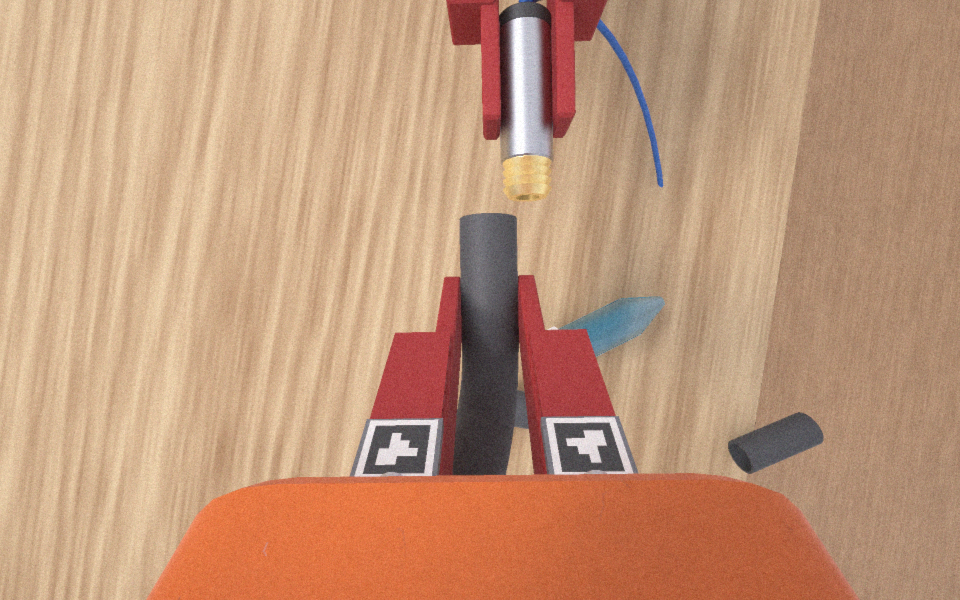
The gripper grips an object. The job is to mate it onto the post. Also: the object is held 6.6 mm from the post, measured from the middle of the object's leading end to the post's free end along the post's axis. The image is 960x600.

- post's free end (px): [527, 197]
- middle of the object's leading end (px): [487, 218]
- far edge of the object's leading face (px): [489, 222]
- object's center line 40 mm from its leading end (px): [490, 329]
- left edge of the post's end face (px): [508, 198]
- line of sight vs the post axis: 78°
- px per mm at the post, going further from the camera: 0.6
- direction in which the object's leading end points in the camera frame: [-0.02, -1.00, -0.01]
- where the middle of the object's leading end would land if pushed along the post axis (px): [487, 199]
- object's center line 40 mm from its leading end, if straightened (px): [490, 329]
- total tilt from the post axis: 0°
